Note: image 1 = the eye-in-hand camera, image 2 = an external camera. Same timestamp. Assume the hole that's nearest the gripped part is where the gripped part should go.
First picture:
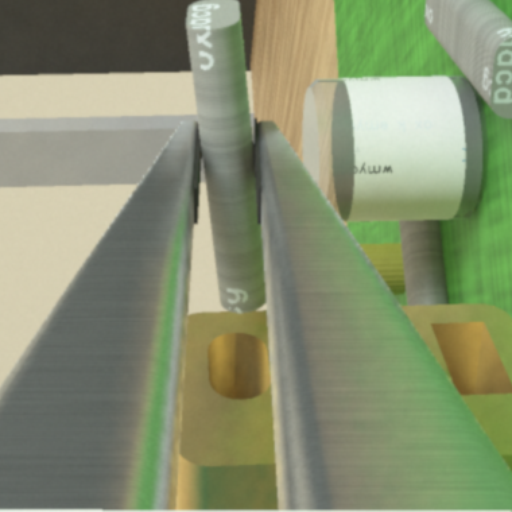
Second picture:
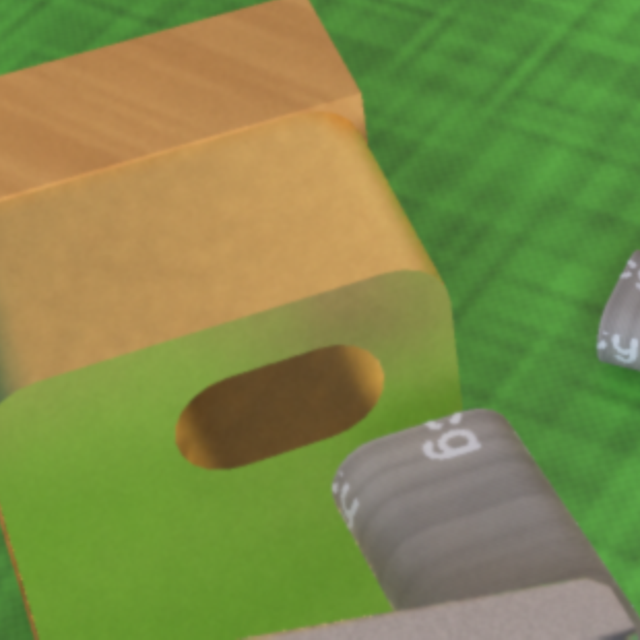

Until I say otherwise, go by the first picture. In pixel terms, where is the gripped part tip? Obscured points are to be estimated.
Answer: (243,287)

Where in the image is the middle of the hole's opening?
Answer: (238,364)

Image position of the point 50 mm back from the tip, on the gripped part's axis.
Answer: (218,57)

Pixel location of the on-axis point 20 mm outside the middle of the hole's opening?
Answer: (239,280)

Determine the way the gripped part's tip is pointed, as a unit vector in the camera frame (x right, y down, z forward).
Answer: [0.10, 0.92, 0.39]

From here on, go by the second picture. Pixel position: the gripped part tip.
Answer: (424,464)

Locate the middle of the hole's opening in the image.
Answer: (280,407)

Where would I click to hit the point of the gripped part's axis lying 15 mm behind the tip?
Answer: (485,565)

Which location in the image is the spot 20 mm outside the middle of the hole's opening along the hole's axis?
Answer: (346,556)

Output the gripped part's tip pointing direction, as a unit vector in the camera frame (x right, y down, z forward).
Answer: [-0.41, -0.47, 0.78]

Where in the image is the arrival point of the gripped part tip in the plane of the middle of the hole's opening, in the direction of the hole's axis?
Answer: (385,386)

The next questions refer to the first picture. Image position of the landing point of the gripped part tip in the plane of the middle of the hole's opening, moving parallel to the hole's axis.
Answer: (243,332)

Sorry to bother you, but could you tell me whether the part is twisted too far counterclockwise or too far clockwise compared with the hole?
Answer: Clockwise

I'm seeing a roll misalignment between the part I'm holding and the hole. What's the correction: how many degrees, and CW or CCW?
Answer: 3° CCW

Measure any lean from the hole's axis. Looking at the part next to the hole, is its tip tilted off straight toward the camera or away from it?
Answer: Its tip is tilted off toward the camera.

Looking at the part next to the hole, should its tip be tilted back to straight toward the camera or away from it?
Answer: Its tip should be tilted back away from the camera.

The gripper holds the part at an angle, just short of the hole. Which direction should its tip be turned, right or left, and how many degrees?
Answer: Left, 6 degrees

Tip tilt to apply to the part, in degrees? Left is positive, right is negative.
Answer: +6°

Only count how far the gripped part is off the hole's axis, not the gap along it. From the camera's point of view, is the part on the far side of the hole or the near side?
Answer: The far side

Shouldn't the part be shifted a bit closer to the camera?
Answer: Yes

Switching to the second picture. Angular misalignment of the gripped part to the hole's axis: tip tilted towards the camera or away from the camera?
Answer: Away
